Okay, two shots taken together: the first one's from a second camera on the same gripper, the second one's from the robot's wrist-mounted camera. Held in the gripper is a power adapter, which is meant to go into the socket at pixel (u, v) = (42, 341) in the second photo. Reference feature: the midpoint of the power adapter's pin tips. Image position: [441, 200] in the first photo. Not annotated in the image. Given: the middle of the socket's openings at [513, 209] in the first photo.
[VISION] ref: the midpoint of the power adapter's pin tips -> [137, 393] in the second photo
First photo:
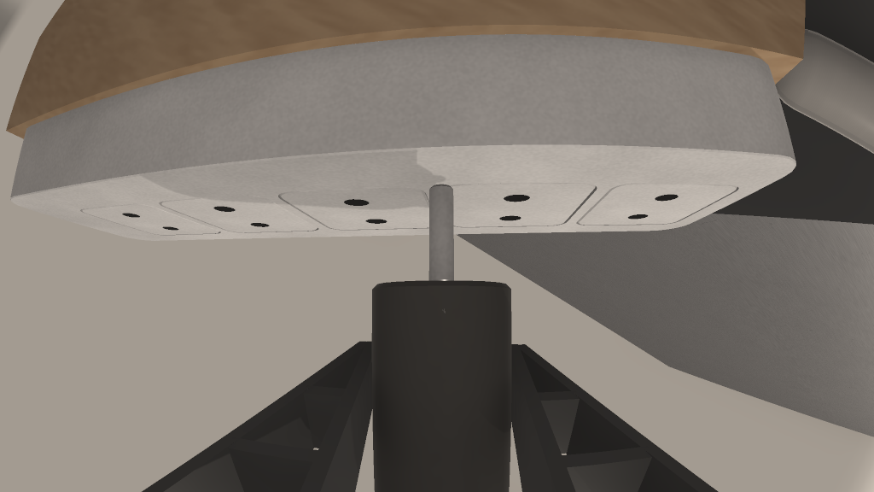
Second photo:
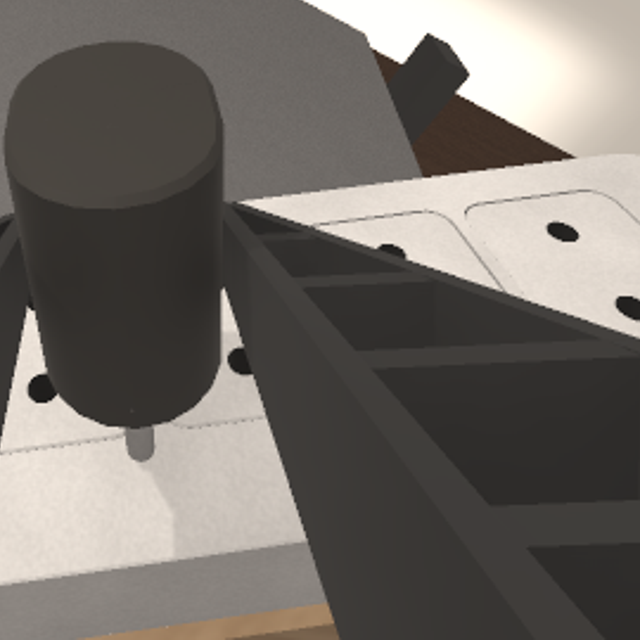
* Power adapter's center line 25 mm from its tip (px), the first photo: [441, 324]
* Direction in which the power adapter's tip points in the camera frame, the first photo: [0.00, -0.98, 0.18]
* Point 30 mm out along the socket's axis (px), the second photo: [18, 222]
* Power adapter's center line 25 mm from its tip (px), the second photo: [128, 291]
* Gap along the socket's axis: 1.4 mm
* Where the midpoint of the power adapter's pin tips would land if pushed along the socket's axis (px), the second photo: [137, 398]
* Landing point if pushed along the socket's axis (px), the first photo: [441, 194]
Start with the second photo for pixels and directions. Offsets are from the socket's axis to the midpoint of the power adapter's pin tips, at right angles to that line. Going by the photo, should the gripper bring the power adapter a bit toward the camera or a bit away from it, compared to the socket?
A bit away from the camera, 14.5 mm.
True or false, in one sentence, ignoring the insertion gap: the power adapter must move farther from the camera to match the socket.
True, it must move farther from the camera.
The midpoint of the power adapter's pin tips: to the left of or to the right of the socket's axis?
Right
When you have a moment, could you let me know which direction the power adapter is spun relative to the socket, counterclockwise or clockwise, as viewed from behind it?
Clockwise
